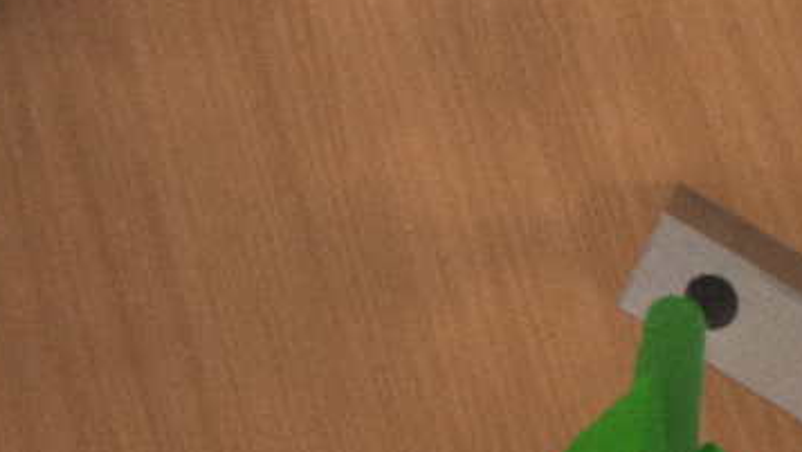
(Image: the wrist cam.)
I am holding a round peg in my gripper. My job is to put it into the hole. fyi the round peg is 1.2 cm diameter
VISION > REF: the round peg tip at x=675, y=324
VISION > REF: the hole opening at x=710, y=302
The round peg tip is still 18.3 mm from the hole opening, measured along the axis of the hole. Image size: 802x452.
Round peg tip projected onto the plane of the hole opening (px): x=686, y=285
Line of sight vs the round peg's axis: 32°
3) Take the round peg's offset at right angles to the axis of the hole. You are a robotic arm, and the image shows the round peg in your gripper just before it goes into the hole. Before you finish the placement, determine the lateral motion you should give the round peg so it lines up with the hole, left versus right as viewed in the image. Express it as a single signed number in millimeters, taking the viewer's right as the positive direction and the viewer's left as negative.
+6 mm
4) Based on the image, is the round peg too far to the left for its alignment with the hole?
Yes
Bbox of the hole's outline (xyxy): [682, 274, 738, 330]
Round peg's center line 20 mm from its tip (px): x=665, y=394
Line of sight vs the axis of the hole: 24°
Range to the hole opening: 16.7 cm
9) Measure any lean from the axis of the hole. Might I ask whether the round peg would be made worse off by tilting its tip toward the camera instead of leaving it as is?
Yes
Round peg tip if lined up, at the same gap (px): x=702, y=343
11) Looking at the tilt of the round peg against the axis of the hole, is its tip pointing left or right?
Left
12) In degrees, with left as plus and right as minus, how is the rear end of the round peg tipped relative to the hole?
-5°
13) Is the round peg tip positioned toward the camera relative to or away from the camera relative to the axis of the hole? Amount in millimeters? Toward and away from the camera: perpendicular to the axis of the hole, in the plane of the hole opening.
Toward, 2 mm
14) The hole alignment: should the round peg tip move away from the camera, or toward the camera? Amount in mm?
Away, 2 mm
